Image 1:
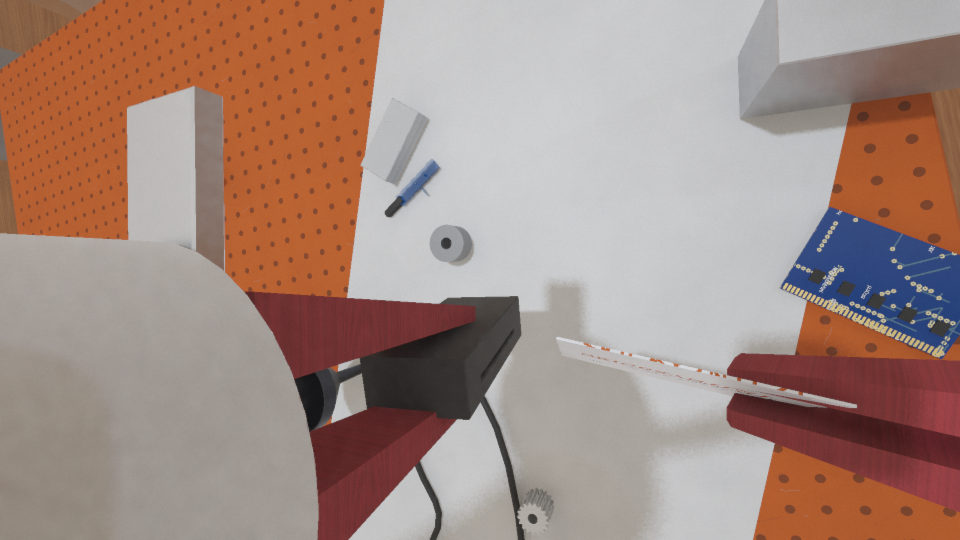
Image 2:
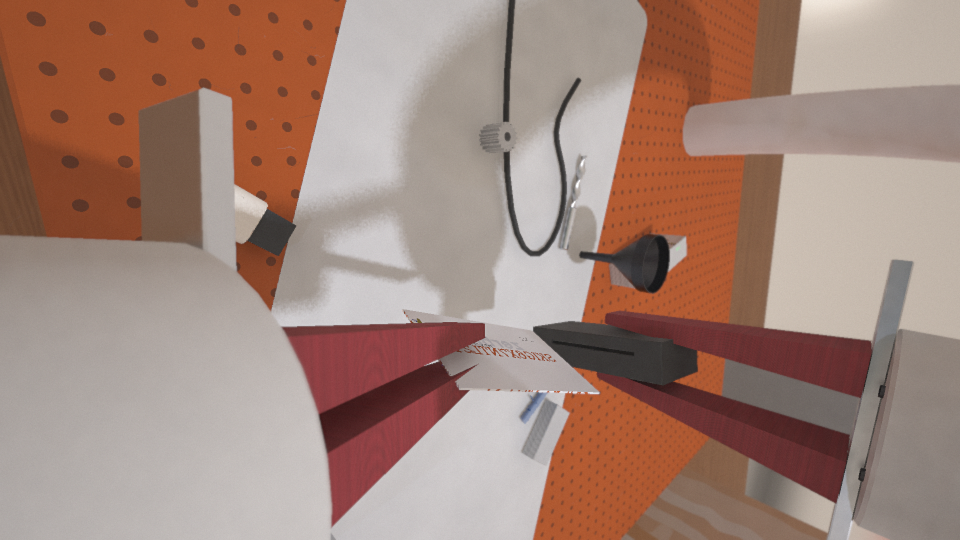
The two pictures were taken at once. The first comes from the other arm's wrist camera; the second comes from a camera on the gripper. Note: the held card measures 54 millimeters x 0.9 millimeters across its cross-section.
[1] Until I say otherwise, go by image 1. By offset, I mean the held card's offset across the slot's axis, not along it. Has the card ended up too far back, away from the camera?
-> No
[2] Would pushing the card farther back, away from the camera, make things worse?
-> No
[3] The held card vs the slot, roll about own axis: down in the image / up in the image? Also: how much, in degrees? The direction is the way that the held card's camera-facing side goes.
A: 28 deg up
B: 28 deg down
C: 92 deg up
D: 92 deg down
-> A
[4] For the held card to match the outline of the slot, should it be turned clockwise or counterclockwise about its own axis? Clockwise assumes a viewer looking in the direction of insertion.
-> Counterclockwise
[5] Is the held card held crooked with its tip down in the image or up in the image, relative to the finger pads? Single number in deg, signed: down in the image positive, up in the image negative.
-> -13
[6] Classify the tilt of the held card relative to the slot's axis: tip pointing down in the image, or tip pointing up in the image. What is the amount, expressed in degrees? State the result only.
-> Up, 12 deg
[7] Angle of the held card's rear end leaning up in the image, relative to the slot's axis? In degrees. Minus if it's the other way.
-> -12
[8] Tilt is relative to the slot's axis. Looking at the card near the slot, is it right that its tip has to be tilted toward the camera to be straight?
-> No
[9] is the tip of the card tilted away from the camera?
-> no
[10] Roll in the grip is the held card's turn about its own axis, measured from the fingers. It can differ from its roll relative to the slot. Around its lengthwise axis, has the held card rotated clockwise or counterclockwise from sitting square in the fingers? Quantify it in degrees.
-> Clockwise, 28 deg
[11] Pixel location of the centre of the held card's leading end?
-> [559, 347]
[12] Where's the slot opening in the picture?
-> [500, 351]
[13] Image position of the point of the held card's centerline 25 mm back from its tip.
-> [624, 362]
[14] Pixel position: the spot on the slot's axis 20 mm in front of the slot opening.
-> [547, 352]
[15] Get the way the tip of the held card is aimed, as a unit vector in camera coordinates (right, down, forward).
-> [-0.94, -0.18, 0.27]
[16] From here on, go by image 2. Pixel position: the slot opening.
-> [589, 347]
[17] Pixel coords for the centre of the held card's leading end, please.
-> [562, 359]
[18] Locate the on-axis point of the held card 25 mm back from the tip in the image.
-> [530, 355]
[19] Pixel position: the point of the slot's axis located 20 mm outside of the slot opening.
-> [566, 352]
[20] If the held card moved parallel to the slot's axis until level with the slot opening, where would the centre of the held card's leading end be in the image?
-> [591, 352]
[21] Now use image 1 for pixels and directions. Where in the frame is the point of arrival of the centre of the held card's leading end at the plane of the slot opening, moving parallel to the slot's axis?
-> [498, 346]
